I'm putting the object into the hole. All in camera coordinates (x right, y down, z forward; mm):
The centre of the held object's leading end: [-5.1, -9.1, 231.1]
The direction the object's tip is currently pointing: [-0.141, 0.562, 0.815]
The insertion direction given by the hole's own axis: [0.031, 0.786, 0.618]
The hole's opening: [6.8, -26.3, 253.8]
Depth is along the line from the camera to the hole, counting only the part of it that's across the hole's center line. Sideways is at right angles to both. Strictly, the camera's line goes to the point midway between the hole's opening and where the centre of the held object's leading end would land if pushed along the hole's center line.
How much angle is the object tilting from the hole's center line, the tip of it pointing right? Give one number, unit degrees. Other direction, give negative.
-10

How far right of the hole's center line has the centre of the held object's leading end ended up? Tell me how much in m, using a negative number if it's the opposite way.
-0.012

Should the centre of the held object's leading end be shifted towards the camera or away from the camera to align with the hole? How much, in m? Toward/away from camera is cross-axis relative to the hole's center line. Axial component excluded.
away, 0.028 m

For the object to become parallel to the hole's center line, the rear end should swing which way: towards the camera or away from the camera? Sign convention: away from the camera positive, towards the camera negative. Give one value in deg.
17
